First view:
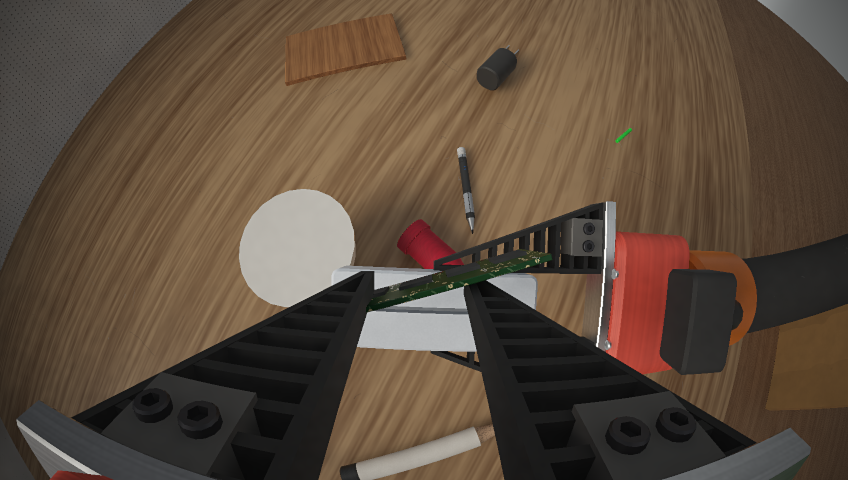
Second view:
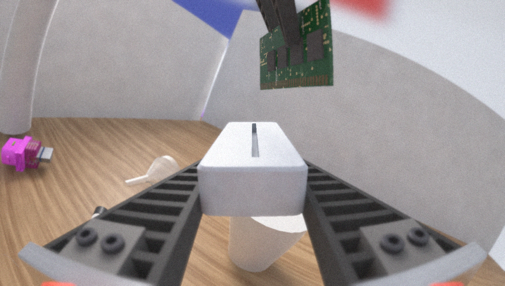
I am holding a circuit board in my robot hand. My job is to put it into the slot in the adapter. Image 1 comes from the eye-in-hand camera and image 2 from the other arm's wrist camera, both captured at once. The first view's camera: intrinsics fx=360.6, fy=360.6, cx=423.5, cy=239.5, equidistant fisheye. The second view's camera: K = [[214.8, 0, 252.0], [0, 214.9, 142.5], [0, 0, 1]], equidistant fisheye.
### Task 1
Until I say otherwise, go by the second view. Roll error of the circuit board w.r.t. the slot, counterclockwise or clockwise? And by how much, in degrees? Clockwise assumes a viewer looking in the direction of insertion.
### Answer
18 degrees counterclockwise

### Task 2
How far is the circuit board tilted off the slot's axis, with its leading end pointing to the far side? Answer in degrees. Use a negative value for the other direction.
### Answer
-2

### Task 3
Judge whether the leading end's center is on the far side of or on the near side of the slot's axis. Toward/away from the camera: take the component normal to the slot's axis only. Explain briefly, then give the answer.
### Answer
Leading end at (286, 88), slot at (254, 134)
Gap along the axis ≈ 22.2 mm
Pushed straight in, it lands at (285, 133)
Its miss has a component of 2.0 px to the far side
Scale that way ≈ 0.41 px/mm
Offset = 2.0 / 0.41 = 4.9 mm
So: far side

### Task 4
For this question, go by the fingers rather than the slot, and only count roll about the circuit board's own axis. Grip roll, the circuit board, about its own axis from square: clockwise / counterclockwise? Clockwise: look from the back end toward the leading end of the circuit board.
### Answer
counterclockwise

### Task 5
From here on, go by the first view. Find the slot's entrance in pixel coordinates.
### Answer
(429, 310)

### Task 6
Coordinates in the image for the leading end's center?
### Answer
(422, 279)

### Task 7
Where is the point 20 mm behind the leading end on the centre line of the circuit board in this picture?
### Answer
(420, 287)

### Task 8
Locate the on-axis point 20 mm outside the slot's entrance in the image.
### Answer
(431, 321)

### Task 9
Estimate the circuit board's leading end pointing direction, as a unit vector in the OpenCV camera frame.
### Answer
[0.02, -0.01, 1.00]

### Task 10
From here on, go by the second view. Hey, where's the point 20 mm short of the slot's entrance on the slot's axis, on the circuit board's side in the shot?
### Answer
(254, 92)

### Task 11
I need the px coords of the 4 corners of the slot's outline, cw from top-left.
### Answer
(252, 123), (256, 123), (259, 156), (251, 156)

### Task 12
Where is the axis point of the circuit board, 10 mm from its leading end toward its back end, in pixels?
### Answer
(286, 67)

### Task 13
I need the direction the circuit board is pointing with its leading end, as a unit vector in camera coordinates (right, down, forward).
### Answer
[0.01, 0.98, 0.21]

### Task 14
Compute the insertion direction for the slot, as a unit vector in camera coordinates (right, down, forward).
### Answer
[0.00, 0.97, 0.24]

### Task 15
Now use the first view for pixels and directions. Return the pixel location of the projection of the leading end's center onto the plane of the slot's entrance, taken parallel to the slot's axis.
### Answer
(422, 272)

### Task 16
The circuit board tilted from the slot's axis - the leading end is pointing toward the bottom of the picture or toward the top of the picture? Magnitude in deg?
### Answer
0 degrees
